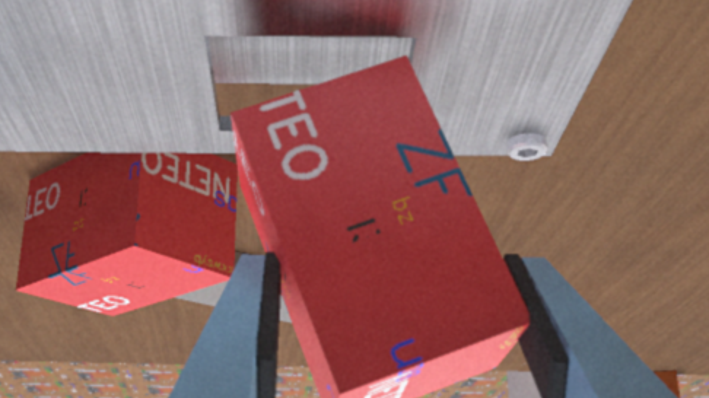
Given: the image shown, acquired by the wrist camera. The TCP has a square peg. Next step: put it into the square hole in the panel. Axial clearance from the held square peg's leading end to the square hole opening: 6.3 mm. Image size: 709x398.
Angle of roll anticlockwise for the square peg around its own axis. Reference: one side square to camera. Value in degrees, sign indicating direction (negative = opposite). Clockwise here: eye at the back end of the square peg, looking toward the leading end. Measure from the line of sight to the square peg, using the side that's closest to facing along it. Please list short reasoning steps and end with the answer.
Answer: Across its leading end, its midline runs from [235, 152] to [398, 97]
Square to the camera, that would run from [238, 158] to [398, 90]
So it's rolled about 11° clockwise
Final answer: -11

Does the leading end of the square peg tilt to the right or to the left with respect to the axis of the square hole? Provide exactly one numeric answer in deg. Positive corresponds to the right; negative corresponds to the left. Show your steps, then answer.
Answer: Leading end at [317, 124]
30 mm back along its center line: [397, 313]
If it were straight, that would be at [317, 325]
The difference has a component of 80.5 px to the right
At about 7.5 px/mm, that's 80.5 / 7.5 = 10.7 mm
Its back end leans asin(10.7 / 30) = 21° that way, so its leading end points to the left
Final answer: -21

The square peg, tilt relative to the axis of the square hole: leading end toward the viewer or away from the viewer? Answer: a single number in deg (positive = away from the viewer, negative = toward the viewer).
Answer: -2

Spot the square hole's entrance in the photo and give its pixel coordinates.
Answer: [309, 88]

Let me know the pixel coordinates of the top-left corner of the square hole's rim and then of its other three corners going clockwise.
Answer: [204, 35], [416, 37], [397, 132], [219, 131]

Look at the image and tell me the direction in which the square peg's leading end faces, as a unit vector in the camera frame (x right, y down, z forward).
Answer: [-0.35, -0.86, 0.36]

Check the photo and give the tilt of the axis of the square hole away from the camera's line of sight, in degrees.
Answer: 61

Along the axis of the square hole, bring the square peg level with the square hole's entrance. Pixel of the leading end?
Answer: [317, 86]

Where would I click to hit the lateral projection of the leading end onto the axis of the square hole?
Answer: [309, 126]
